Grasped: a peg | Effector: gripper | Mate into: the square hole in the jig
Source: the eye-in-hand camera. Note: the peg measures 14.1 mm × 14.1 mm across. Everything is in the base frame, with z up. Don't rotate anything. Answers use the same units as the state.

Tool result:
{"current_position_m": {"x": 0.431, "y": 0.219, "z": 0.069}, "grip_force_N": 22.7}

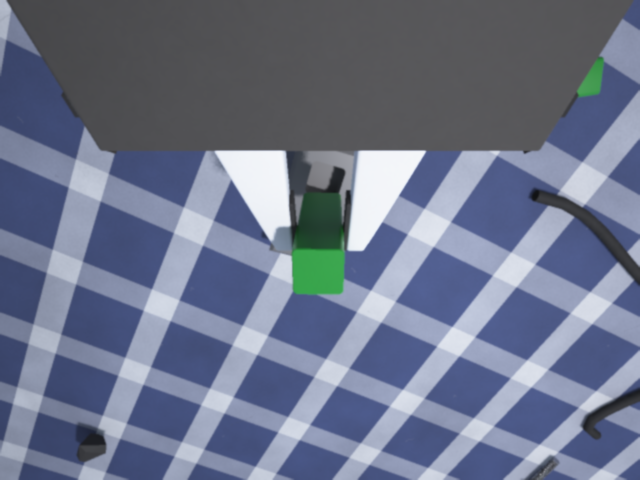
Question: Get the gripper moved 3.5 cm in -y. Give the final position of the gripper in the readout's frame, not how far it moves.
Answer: {"x": 0.431, "y": 0.184, "z": 0.069}
